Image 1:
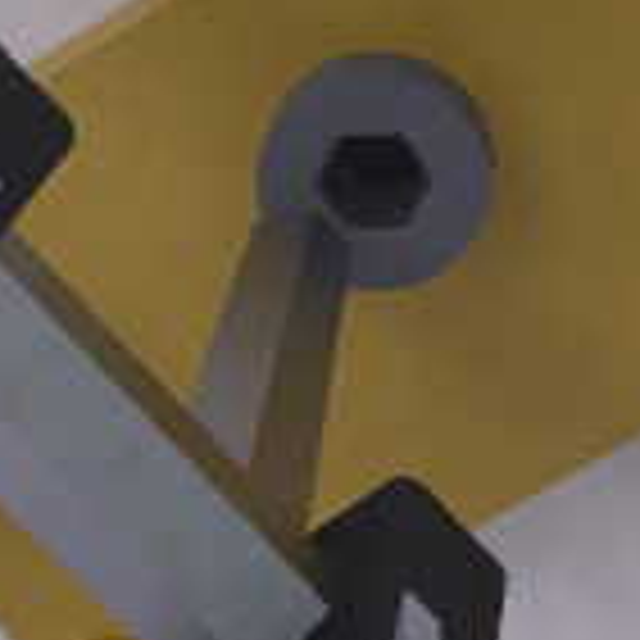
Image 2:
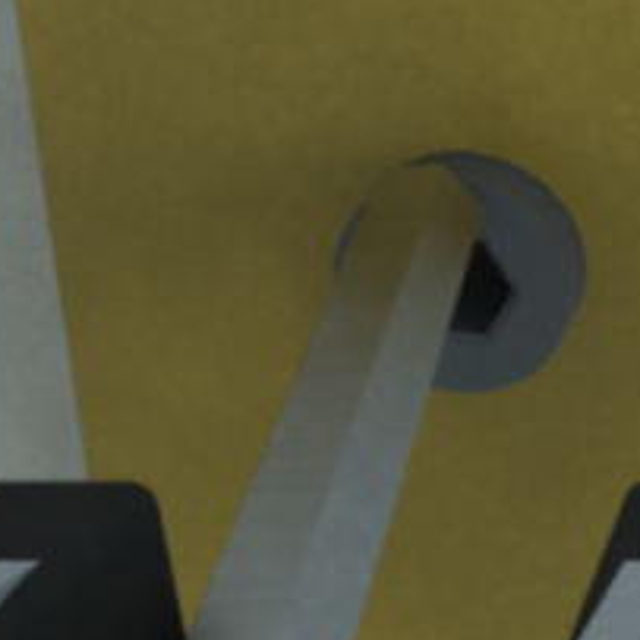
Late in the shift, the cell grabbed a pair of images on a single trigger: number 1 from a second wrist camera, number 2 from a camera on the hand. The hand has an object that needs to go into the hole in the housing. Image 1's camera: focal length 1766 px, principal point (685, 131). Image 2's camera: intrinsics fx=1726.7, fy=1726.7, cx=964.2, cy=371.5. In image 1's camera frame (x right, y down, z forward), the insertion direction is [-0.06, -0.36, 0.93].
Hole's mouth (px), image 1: (373, 186)
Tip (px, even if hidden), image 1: (295, 260)
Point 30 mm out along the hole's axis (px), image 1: (322, 383)
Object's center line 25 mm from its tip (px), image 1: (263, 376)
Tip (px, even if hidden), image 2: (424, 207)
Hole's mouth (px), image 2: (452, 289)
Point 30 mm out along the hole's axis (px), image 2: (313, 505)
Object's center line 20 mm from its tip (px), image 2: (364, 375)
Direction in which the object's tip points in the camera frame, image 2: [-0.07, -0.59, 0.80]
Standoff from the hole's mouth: 0.0025 m
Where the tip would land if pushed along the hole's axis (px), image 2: (434, 194)
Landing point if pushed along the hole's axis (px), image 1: (299, 246)
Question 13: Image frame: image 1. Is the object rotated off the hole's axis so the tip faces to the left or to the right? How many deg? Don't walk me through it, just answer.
1.3 degrees left
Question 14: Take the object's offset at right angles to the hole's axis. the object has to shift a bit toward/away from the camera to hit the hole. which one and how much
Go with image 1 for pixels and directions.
toward, 6.4 mm
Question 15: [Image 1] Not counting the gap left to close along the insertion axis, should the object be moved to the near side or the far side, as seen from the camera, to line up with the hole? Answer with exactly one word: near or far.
near
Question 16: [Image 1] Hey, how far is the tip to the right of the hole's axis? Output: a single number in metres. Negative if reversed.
-0.0040
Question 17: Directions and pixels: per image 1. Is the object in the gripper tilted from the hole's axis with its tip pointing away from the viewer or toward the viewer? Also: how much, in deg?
9.7 degrees away
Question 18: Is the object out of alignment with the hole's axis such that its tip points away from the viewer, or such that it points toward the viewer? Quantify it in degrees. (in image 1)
9.7 degrees away
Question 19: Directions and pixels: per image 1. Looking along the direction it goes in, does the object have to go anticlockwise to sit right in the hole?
No
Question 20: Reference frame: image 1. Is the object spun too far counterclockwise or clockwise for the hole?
Counterclockwise
